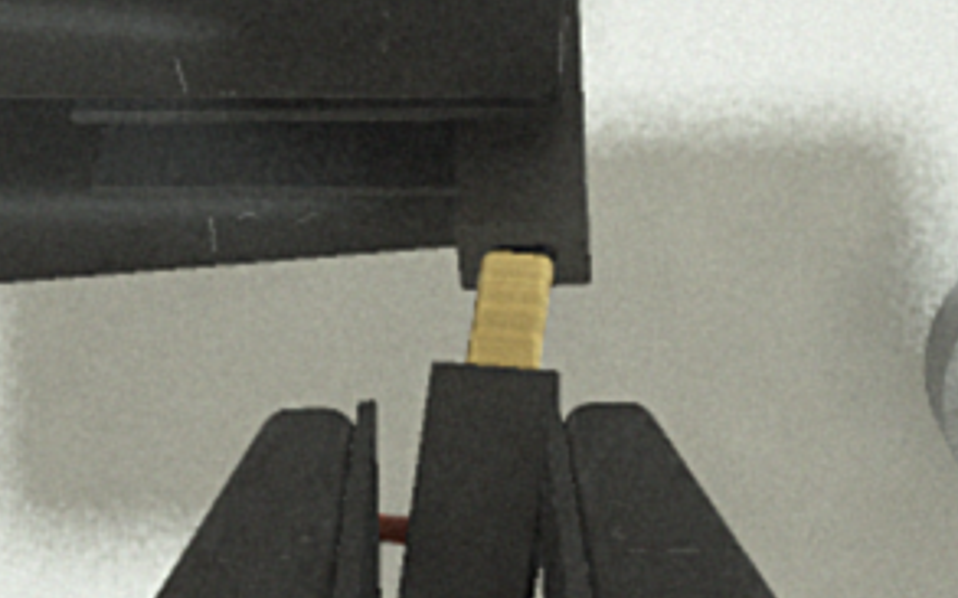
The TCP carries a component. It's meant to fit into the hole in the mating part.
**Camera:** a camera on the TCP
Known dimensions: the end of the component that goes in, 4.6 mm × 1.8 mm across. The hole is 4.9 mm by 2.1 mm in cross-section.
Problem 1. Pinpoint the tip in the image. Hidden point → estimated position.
(517, 264)

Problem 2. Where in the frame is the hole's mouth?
(523, 255)

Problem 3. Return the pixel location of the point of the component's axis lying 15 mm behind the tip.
(491, 437)

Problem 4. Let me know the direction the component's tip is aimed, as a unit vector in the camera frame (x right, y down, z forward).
[0.10, -0.69, 0.72]

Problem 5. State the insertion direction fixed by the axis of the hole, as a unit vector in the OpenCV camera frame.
[-0.01, -0.71, 0.71]

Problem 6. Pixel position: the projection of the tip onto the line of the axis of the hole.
(525, 358)

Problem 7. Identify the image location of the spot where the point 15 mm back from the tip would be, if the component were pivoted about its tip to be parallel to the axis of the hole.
(519, 442)

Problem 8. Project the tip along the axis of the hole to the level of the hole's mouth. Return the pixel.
(516, 161)

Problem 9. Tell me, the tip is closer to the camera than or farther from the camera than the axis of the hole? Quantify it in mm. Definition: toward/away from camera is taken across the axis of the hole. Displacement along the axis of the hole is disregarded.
8.7 mm closer

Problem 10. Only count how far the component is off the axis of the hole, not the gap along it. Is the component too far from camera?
No

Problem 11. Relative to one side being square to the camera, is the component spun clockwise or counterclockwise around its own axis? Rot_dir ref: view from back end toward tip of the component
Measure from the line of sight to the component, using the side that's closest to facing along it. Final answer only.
Counterclockwise

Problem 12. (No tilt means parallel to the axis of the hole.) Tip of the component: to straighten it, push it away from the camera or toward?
Toward

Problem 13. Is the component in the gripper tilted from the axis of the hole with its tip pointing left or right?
Right

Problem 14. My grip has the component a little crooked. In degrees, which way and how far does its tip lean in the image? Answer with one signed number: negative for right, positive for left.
-6°

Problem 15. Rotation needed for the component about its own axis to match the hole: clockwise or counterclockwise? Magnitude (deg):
3° counterclockwise
